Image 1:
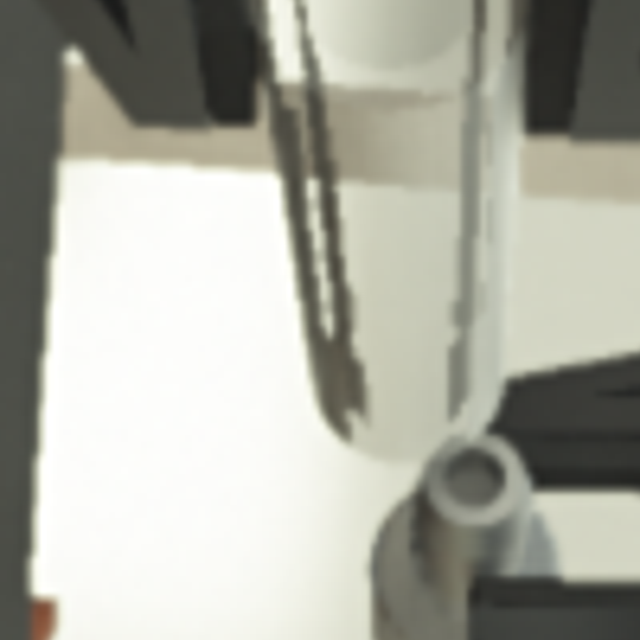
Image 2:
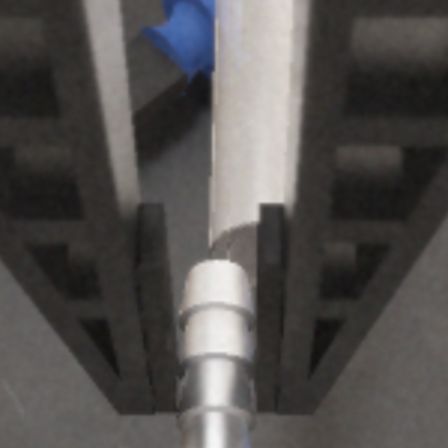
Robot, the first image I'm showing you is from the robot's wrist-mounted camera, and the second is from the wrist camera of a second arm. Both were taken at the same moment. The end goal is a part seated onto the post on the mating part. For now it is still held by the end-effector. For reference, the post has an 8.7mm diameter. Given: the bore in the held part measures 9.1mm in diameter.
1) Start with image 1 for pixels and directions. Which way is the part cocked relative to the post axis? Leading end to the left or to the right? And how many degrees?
Right, 1.0°
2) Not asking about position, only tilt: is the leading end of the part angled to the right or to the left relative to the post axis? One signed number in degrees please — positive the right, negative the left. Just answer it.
+1.0
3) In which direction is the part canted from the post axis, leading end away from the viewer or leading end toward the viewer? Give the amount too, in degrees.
Toward, 0.8°
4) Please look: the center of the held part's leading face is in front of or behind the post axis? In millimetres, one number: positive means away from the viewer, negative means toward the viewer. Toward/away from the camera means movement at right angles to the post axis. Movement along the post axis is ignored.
+5.4
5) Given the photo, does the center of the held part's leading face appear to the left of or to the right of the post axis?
Left
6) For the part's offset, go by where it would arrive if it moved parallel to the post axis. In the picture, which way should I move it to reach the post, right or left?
right
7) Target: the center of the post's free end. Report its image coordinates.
(474, 478)
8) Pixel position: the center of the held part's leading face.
(406, 372)
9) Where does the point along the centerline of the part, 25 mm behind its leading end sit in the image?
(400, 226)
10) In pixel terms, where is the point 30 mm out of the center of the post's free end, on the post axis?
(489, 331)
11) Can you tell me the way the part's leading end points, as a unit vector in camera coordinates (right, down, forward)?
[0.02, 0.35, 0.93]
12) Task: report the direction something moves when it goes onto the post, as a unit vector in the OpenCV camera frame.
[0.01, 0.34, 0.94]
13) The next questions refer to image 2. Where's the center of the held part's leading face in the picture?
(264, 256)
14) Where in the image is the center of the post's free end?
(217, 277)
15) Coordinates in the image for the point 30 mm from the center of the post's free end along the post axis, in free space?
(218, 68)
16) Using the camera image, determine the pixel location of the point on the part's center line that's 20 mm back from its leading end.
(265, 123)
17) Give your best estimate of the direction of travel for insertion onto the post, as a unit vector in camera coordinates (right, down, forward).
[0.00, 0.93, -0.37]
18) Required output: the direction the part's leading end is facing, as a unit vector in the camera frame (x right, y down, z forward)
[-0.01, 0.92, -0.39]
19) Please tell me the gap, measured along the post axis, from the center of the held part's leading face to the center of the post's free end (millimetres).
6.1 mm
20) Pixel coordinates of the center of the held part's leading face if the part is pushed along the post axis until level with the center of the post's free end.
(264, 301)
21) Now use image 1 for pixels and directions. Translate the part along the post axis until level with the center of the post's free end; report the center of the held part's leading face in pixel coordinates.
(406, 400)
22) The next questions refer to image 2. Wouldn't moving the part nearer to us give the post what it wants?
Yes
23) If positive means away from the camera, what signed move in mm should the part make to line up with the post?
-4.9 mm
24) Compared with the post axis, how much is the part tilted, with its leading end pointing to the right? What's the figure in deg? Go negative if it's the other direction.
-0.8
